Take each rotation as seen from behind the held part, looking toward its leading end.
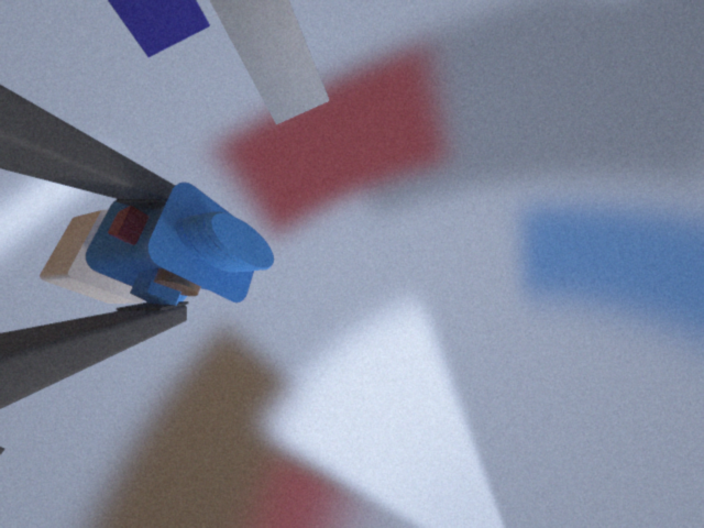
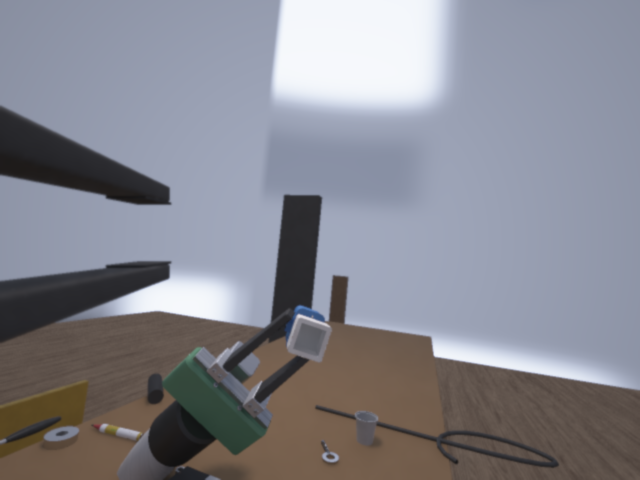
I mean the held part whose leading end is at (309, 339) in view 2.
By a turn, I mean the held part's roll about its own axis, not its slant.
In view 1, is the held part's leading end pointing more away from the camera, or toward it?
away
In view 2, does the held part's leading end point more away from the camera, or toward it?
toward
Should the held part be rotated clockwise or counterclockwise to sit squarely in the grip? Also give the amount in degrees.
counterclockwise, 26°
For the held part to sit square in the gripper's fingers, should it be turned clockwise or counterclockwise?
counterclockwise
